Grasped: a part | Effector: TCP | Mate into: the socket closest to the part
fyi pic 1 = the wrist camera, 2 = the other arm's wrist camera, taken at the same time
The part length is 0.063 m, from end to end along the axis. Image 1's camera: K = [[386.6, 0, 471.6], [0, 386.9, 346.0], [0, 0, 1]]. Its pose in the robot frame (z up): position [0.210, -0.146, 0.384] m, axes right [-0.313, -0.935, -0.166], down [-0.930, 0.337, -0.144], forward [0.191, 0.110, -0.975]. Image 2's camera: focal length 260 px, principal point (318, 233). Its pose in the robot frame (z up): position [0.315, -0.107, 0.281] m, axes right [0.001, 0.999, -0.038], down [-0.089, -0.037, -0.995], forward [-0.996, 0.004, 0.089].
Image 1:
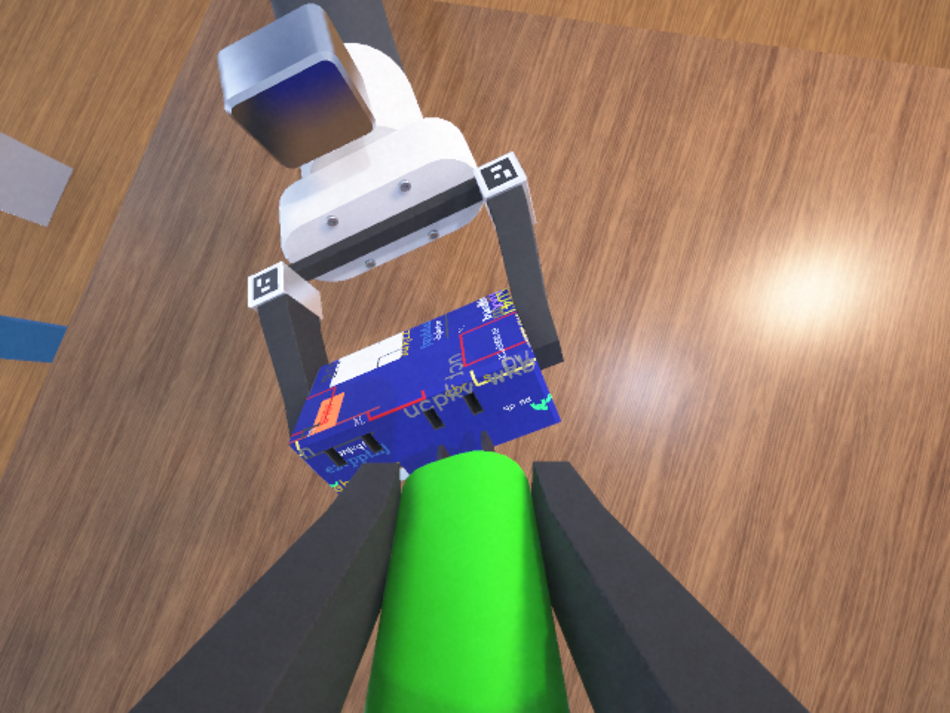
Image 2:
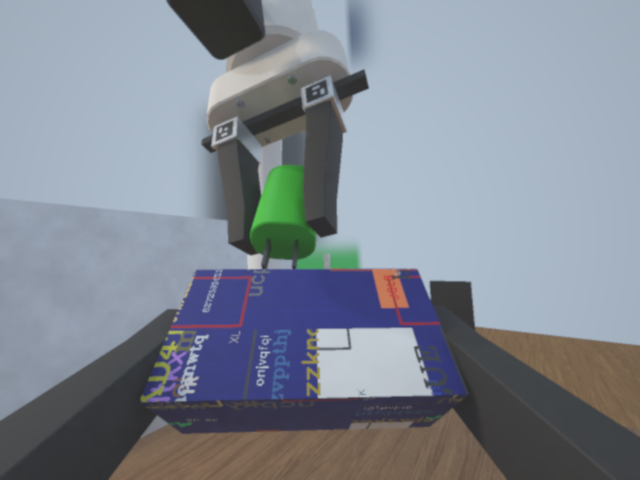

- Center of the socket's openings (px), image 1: (453, 411)
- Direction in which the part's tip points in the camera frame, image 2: [-0.03, 0.71, -0.70]
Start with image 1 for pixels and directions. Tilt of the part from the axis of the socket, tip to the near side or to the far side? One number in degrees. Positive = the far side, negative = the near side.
2.4
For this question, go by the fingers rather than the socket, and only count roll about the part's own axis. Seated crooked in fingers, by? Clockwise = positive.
-23.3°
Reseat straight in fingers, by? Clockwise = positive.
+23.3°
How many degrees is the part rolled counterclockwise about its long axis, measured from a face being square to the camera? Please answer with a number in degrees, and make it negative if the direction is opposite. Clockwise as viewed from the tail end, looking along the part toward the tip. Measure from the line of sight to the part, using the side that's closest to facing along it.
23.3
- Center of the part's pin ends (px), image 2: (278, 270)
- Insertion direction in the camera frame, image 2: [0.03, 0.66, -0.75]
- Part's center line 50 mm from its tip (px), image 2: (290, 197)
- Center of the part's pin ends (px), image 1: (466, 445)
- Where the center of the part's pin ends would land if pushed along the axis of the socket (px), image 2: (276, 290)
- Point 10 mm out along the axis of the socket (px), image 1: (455, 436)
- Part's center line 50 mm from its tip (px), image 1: (467, 664)
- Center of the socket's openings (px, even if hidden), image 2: (278, 283)
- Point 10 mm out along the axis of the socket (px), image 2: (280, 263)
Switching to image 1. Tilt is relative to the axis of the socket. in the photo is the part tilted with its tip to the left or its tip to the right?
right
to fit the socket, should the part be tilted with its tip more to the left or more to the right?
left
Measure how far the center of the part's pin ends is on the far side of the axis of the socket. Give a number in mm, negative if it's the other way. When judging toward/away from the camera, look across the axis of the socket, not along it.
3.6
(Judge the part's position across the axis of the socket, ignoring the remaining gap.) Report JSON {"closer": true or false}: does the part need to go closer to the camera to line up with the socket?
{"closer": true}
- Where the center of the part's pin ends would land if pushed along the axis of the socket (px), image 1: (463, 419)
